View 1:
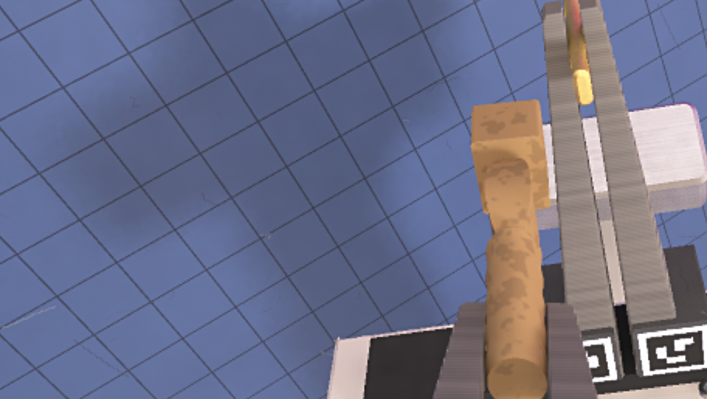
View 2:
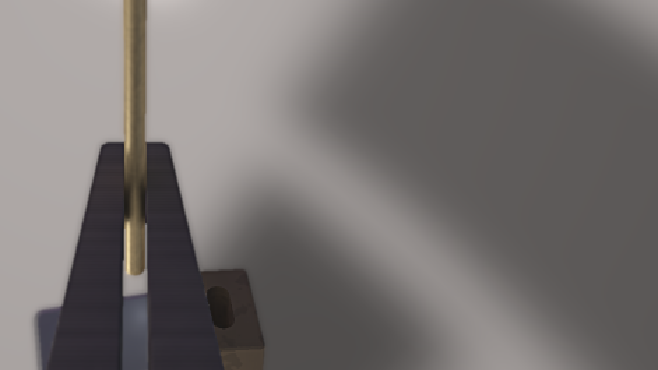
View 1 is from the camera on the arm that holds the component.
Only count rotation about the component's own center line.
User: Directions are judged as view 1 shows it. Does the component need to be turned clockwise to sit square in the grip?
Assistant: yes

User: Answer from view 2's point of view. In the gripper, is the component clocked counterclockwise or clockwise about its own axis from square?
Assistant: clockwise

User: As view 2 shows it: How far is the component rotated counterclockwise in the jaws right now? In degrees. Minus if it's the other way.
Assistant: -7
